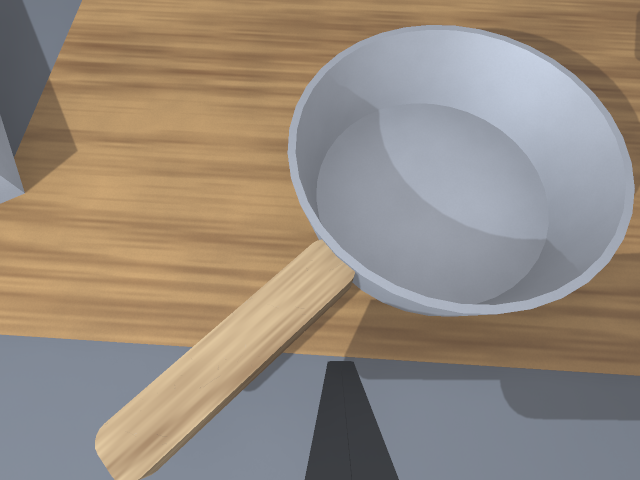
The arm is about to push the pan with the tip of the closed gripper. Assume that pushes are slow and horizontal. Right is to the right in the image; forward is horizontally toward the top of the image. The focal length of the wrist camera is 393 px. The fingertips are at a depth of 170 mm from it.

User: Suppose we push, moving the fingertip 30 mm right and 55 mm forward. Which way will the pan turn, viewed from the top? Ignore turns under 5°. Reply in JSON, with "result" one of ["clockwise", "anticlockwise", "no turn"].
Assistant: {"result": "no turn"}

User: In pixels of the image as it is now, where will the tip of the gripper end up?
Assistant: (399, 247)

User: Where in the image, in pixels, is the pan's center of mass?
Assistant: (428, 190)

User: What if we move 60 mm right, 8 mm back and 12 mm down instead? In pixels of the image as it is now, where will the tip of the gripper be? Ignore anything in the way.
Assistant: (471, 386)

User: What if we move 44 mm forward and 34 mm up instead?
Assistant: (342, 241)

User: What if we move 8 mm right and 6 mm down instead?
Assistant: (358, 366)

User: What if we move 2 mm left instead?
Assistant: (334, 364)
